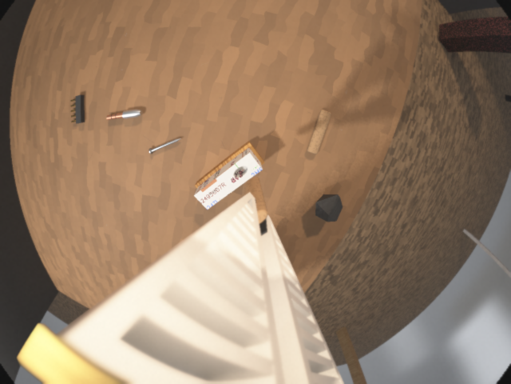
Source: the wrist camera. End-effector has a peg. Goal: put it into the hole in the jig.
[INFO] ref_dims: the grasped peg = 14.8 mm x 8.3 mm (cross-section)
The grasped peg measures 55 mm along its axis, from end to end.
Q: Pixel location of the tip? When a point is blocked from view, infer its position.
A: (251, 182)
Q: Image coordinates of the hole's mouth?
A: (240, 172)
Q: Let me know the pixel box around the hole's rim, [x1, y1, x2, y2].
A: [234, 166, 247, 177]
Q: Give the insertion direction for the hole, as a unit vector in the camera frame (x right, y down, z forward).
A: [-0.07, -0.42, 0.91]
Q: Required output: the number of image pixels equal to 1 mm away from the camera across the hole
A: 0.9
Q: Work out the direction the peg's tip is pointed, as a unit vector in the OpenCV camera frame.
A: [-0.07, -0.42, 0.91]
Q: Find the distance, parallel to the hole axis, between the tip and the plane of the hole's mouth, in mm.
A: Hard to tell from this far: about 28 to 48 mm. A closer look would help.
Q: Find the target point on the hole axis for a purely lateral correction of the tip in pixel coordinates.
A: (240, 187)
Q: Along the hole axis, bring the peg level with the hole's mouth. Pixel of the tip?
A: (249, 168)
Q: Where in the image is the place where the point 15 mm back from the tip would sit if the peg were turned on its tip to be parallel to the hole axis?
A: (252, 190)
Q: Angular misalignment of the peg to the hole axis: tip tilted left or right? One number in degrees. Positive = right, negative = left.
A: 0
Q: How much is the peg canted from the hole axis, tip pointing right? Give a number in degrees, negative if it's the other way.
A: 0
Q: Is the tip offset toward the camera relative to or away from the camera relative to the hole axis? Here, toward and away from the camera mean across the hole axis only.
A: Toward
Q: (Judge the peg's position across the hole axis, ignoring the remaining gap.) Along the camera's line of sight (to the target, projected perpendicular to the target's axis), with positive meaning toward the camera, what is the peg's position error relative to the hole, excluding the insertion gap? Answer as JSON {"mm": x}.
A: {"mm": 3}
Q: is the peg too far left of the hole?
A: no
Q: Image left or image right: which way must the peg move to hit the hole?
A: Image left
